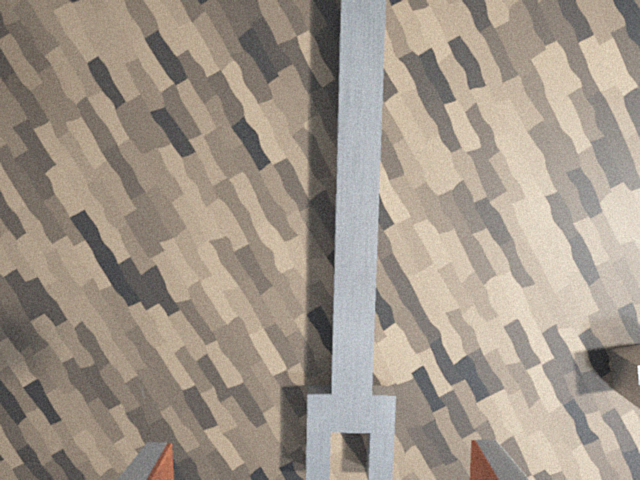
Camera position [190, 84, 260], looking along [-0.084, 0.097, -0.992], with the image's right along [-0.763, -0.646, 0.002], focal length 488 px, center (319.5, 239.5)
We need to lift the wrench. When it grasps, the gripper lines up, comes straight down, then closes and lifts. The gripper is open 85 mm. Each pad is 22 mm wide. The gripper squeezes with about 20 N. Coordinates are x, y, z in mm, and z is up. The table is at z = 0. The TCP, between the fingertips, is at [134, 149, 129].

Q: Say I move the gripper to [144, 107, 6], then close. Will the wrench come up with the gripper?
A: Yes

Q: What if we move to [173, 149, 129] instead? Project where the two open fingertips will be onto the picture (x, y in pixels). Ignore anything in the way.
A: [64, 394] and [367, 392]

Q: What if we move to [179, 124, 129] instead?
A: [99, 313] and [408, 311]

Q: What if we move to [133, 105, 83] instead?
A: [285, 320] and [513, 318]

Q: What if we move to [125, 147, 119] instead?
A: [210, 470] and [485, 467]
